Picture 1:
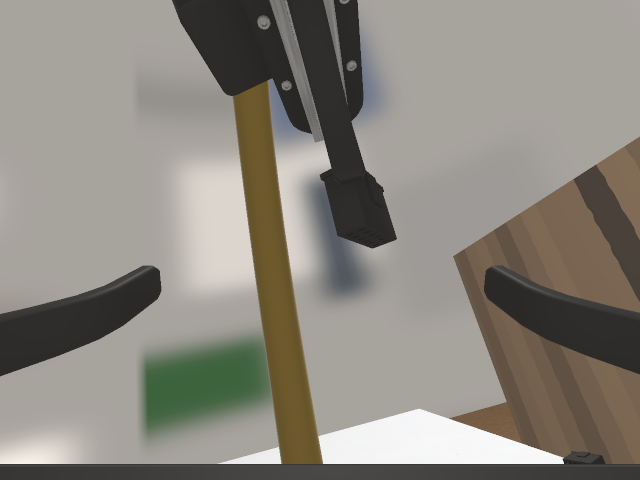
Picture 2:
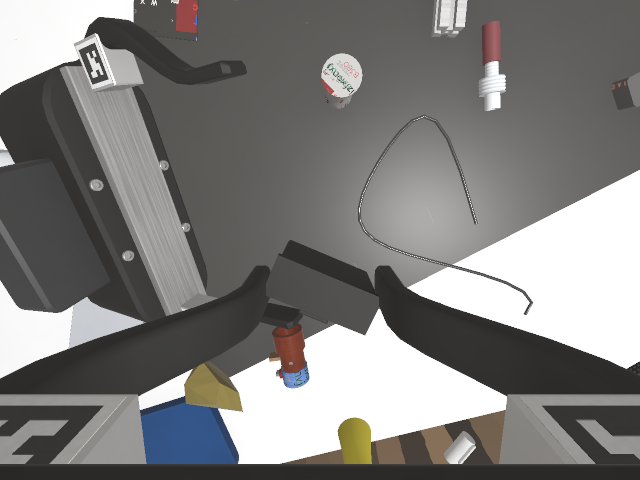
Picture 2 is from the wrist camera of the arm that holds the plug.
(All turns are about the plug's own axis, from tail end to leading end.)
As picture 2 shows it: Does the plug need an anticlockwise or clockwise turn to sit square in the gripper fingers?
Anticlockwise
